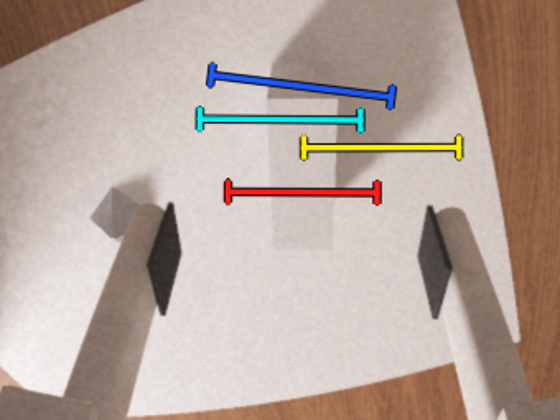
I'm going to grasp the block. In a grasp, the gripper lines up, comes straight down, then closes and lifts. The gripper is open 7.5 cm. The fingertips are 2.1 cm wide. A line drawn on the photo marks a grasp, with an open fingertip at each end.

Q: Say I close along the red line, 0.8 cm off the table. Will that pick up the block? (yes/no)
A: yes
